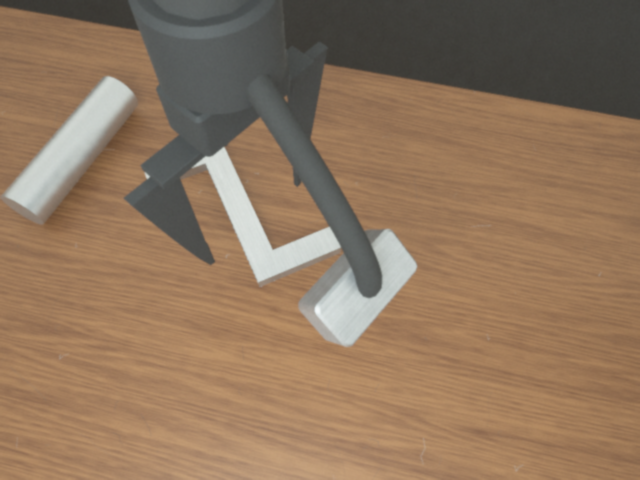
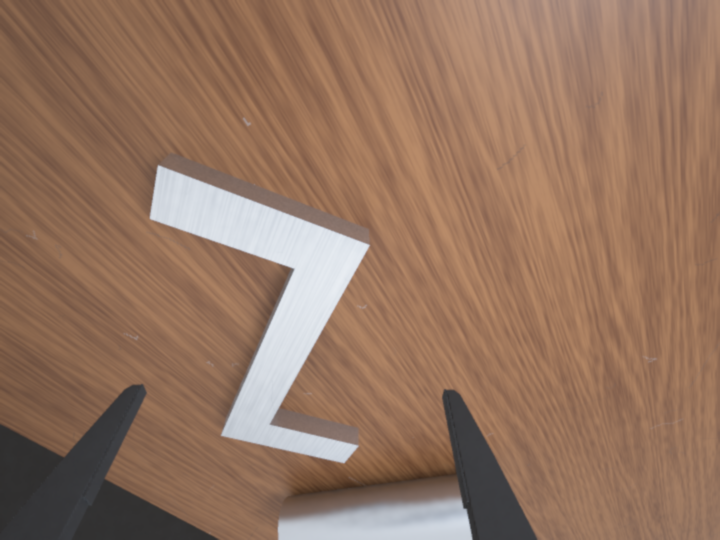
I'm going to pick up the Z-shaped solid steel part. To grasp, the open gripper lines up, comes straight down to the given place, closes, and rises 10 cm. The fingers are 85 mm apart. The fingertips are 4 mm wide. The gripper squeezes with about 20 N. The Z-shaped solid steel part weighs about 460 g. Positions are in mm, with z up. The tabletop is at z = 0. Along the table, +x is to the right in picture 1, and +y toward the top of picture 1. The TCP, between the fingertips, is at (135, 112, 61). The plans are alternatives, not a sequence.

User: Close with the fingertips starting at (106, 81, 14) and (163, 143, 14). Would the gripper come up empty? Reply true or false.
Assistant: true

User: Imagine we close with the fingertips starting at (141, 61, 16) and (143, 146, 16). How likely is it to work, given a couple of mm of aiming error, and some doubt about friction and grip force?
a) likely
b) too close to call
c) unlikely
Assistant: c
